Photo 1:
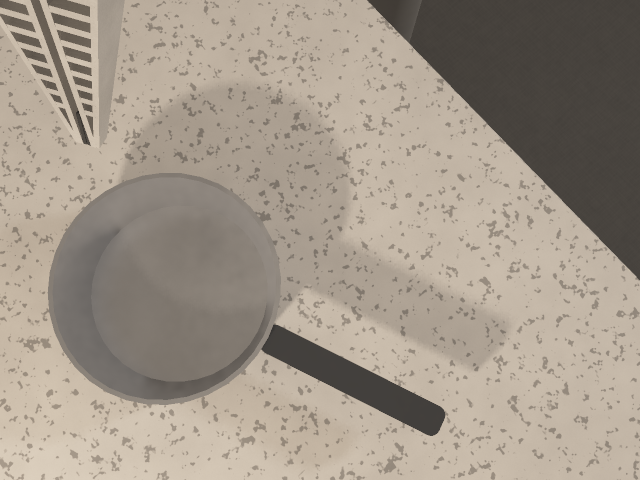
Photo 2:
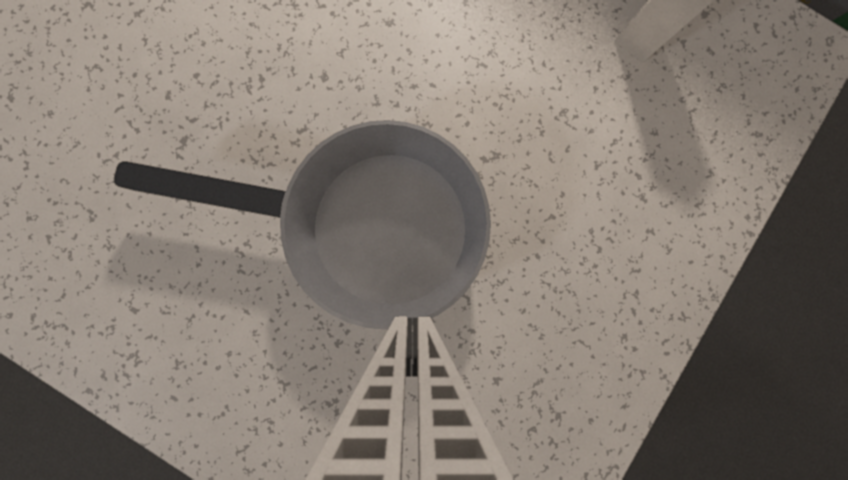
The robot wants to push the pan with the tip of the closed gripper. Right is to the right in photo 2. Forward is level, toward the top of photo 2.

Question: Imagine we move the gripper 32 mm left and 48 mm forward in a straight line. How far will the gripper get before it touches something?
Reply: All the way
